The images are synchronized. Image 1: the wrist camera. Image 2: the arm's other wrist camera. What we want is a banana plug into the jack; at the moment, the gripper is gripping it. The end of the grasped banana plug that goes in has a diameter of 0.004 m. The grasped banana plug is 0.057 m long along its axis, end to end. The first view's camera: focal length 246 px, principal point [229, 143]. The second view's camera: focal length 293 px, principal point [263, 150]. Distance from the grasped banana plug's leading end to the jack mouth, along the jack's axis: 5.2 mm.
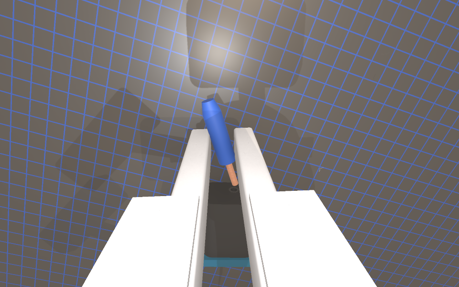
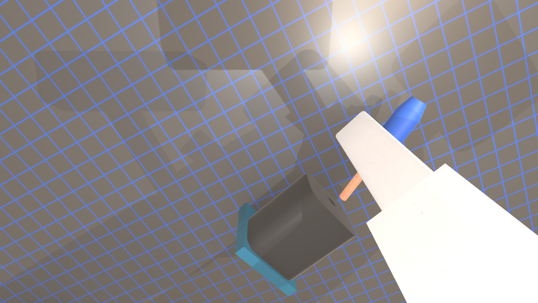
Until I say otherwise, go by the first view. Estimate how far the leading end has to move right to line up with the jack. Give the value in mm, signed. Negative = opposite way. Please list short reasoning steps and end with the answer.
Leading end at [235, 184], jack at [233, 189]
Gap along the axis ≈ 5.2 mm
Pushed straight in, it lands at [235, 191]
Its miss has a component of 1.4 px right
Scale that way ≈ 1.54 px/mm
Offset = 1.4 / 1.54 = 0.9 mm
Answer: -0.9
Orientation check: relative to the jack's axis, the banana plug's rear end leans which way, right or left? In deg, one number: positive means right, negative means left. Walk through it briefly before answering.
Leading end at [235, 184]
50 mm back along its center line: [211, 111]
If it were straight, that would be at [240, 107]
The difference has a component of 28.0 px left
At about 1.78 px/mm, that's 28.0 / 1.78 = 15.7 mm
Its rear end leans asin(15.7 / 50) = 18° that way, so its leading end points right
Answer: -18
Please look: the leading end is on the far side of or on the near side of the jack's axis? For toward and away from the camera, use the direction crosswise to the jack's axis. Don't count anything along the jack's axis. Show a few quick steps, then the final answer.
The first view: leading end at [235, 184], jack at [233, 189]
The second view: leading end at [341, 198], jack at [331, 201]
Let g be the gap along the axis, d the offset away from the first view's camera, and s the offset to the right in the first view
s ≈ 0.9 mm
In the first view it looks 3.2 mm out along the axis: 0.86 g + 0.51 d = 3.2
In the second view it looks 1.9 mm across the axis (down is positive): -0.48 d + 0.88 s = 1.9
Solving: g = 5.1 mm, d = -2.3 mm
Answer: near side
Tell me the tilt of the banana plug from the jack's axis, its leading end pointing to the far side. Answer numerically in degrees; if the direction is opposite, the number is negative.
+5
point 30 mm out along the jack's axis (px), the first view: [236, 146]
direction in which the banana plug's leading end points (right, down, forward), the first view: [0.28, 0.88, 0.39]
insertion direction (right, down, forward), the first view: [-0.04, 0.94, 0.35]
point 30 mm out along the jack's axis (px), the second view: [380, 164]
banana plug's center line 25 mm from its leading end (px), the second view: [373, 159]
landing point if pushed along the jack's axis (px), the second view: [333, 205]
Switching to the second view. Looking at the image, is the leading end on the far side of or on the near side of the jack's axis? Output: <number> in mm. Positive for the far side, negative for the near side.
-1.7
